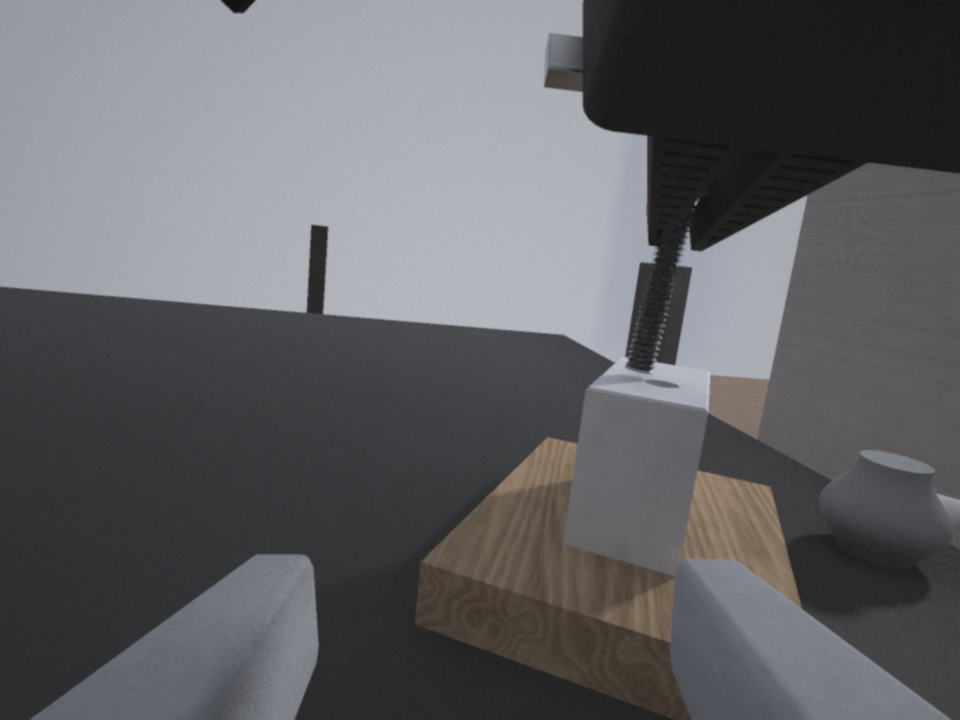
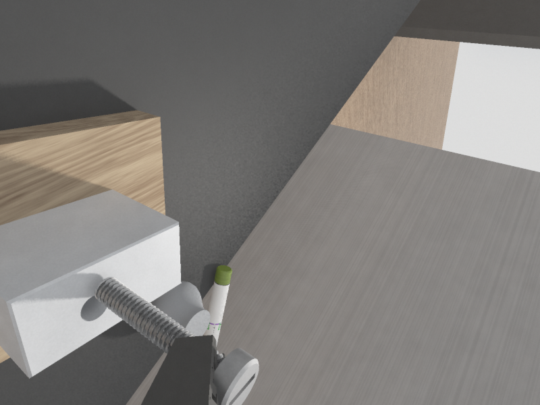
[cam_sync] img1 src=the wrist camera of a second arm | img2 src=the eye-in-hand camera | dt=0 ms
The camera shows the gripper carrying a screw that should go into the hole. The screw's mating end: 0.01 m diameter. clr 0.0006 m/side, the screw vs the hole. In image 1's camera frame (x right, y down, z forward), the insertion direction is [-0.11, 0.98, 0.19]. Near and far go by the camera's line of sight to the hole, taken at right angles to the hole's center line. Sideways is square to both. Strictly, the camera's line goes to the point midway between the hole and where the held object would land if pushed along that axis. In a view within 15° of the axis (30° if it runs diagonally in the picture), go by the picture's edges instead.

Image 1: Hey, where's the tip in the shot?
[638, 370]

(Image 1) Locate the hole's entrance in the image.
[661, 383]

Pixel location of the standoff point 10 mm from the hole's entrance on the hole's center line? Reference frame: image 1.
[666, 353]

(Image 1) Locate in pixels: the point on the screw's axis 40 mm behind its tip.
[668, 251]

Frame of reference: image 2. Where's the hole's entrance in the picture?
[94, 307]

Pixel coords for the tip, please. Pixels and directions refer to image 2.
[105, 288]

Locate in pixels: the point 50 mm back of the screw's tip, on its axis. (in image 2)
[203, 361]

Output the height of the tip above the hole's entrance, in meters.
0.0023 m

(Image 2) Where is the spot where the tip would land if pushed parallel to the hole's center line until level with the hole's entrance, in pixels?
[101, 285]

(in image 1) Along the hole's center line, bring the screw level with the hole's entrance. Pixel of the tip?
[637, 377]

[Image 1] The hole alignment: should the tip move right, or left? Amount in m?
Right, 0.0079 m

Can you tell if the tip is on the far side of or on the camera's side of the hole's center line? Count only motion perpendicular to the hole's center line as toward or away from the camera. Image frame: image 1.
Far side

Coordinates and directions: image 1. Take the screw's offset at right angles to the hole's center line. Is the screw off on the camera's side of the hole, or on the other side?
the other side

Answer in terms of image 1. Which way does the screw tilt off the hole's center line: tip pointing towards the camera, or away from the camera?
Towards

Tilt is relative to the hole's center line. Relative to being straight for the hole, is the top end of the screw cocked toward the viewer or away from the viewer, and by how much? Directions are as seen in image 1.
Away from the viewer, 1.8°

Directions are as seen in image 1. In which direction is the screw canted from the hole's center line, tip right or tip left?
Left

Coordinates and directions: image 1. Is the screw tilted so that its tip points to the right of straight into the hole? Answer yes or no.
no
